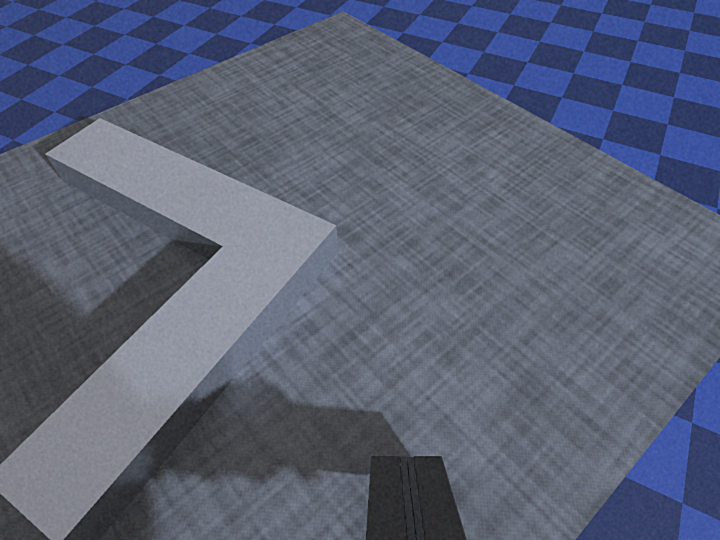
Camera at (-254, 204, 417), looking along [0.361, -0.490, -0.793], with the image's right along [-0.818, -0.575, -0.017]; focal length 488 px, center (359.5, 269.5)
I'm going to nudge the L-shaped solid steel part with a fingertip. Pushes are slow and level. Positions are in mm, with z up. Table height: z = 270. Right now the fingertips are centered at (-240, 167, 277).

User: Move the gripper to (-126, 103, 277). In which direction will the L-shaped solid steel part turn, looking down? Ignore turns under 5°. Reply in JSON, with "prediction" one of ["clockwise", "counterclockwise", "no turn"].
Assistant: {"prediction": "counterclockwise"}

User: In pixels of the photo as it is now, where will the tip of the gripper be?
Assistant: (255, 181)

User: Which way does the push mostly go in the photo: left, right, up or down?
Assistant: up

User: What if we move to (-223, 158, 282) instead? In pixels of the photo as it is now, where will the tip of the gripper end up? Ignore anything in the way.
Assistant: (372, 404)
